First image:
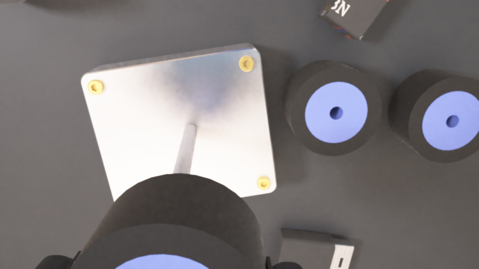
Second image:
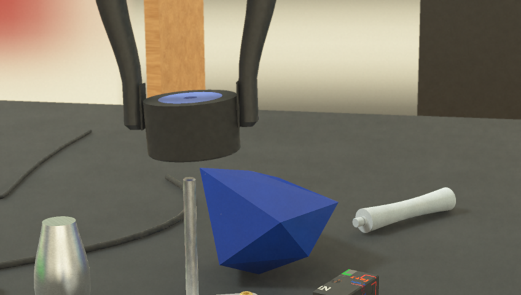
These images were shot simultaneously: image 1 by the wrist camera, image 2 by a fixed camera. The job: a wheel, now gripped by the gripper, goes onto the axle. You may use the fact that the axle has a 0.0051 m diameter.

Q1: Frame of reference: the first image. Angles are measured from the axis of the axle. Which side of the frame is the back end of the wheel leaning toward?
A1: Left
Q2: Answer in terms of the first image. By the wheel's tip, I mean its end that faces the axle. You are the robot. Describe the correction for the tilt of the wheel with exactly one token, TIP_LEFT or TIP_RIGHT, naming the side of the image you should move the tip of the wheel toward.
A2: TIP_LEFT
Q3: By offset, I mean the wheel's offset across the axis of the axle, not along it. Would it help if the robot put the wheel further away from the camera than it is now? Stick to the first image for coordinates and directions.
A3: No
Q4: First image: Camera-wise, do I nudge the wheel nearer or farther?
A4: nearer
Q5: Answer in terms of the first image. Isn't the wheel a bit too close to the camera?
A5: No
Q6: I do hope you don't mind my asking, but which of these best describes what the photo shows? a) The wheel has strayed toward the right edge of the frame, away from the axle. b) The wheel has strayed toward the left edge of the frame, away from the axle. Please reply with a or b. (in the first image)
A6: a
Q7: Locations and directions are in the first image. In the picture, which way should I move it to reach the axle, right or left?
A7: left
